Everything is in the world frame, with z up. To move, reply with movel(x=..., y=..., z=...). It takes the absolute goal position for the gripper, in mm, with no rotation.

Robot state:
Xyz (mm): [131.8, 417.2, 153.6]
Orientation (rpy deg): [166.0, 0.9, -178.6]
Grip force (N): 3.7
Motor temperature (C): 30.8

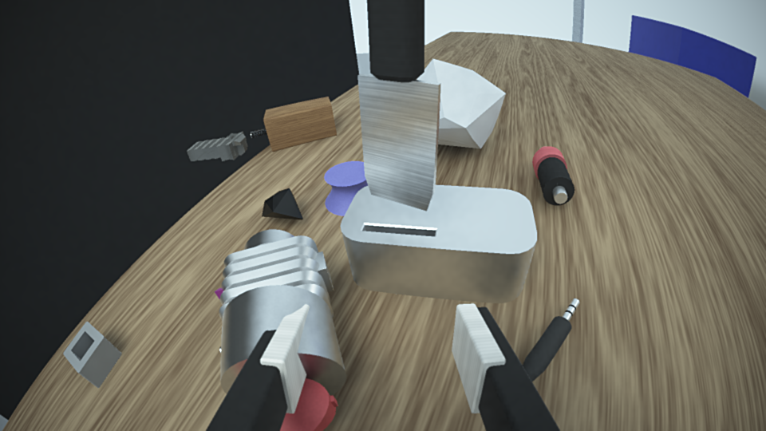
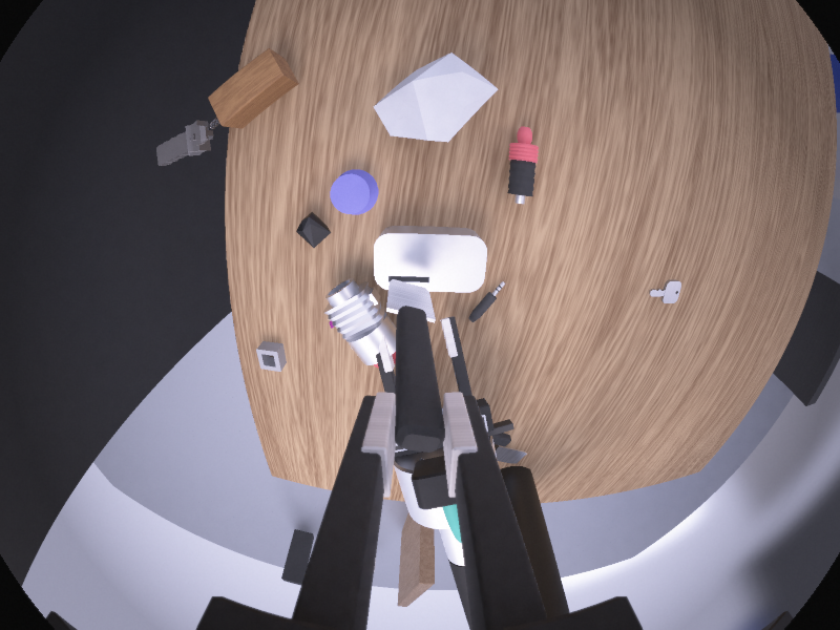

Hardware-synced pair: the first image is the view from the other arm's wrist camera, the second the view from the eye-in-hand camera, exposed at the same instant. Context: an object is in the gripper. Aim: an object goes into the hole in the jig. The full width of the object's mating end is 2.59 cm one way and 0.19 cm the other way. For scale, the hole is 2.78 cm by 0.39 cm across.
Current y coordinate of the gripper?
417.2

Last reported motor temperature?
30.8 C
